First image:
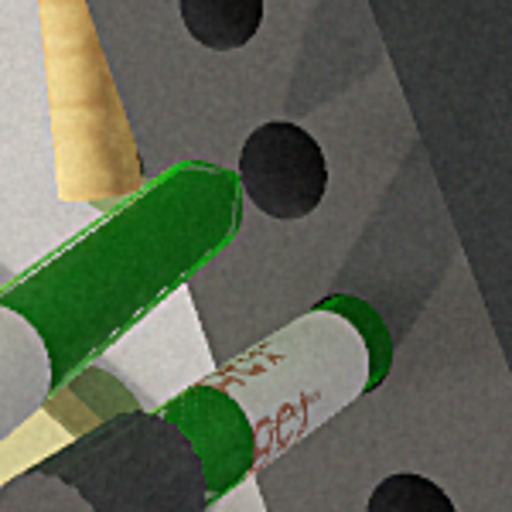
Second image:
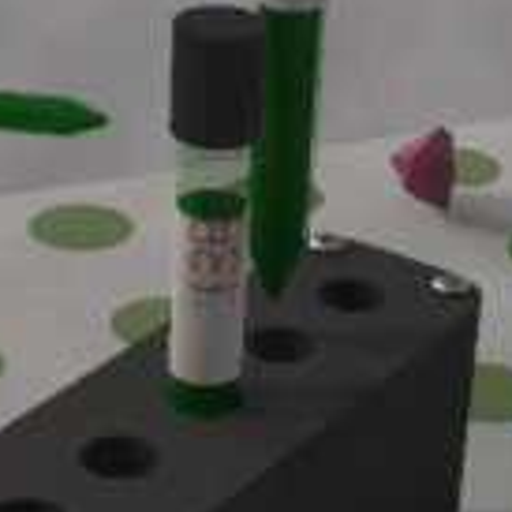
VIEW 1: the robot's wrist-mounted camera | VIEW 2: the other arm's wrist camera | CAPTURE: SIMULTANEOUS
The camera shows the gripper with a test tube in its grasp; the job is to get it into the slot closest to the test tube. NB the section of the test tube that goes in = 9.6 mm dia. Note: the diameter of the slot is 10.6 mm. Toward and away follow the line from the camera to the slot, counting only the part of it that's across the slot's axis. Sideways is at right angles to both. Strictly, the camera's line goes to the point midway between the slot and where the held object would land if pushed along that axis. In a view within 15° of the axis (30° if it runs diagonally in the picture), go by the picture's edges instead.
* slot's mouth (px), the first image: (282, 170)
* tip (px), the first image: (230, 181)
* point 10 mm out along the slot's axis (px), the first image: (237, 190)
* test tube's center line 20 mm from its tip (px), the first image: (149, 244)
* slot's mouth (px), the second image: (281, 344)
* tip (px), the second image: (271, 297)
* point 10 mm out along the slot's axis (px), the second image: (284, 282)
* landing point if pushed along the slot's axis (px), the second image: (269, 335)
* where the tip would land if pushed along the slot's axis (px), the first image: (259, 168)
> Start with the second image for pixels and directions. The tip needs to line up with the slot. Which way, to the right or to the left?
right
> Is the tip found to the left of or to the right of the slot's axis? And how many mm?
1.7 mm left
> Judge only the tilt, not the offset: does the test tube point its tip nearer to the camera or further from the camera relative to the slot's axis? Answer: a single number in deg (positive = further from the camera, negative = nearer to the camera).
8
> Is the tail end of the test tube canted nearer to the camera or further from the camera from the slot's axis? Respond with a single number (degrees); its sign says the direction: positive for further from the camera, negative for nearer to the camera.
-8
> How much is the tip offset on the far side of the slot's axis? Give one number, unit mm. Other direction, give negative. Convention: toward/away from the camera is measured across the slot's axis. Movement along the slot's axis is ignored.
2.3
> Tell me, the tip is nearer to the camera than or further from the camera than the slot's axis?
further
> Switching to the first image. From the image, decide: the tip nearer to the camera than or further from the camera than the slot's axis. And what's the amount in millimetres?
2.6 mm further
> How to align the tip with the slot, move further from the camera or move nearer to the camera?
nearer
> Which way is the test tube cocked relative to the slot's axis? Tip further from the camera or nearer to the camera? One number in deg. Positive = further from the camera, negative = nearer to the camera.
4
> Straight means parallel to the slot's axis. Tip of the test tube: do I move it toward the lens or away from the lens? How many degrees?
Toward the lens, 4°
